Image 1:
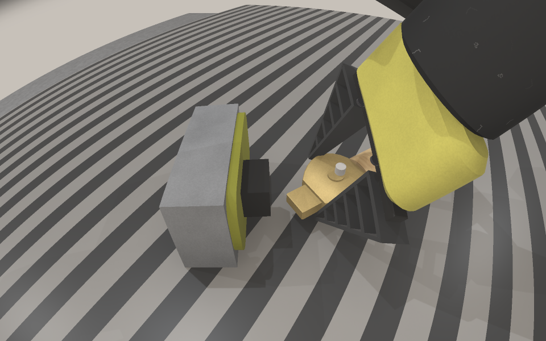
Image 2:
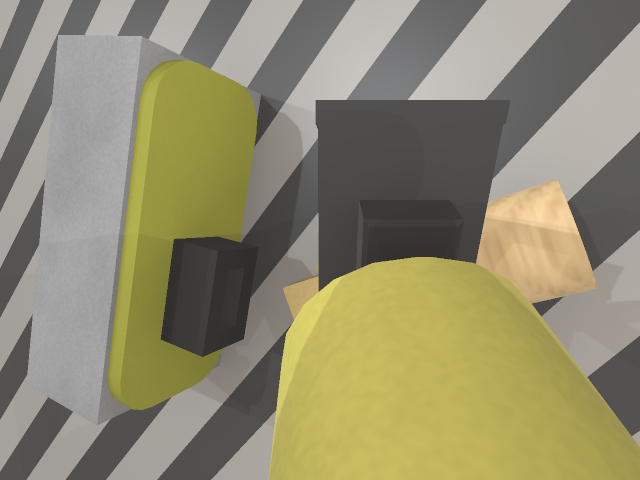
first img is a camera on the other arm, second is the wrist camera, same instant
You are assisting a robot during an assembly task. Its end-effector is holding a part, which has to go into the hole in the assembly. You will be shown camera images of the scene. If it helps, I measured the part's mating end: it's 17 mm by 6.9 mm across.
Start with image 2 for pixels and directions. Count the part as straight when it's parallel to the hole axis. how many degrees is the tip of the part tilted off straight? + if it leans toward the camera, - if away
-13.2°
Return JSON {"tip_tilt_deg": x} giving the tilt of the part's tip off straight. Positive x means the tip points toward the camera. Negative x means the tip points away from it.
{"tip_tilt_deg": -13.2}
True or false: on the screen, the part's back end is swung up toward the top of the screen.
True
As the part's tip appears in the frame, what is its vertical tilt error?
Tip tilted down
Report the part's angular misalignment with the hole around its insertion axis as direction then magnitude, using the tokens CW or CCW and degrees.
CCW 6.1
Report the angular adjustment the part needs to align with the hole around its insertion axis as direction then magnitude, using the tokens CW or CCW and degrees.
CW 6.1
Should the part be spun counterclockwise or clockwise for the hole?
Clockwise
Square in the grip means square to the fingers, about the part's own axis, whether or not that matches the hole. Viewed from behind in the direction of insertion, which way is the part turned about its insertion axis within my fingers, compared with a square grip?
Clockwise
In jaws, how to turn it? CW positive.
-18.6°
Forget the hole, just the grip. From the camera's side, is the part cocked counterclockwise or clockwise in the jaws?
clockwise
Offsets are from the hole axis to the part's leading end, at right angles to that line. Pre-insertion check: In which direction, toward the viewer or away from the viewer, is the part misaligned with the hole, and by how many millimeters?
Away from the viewer, 14.4 mm
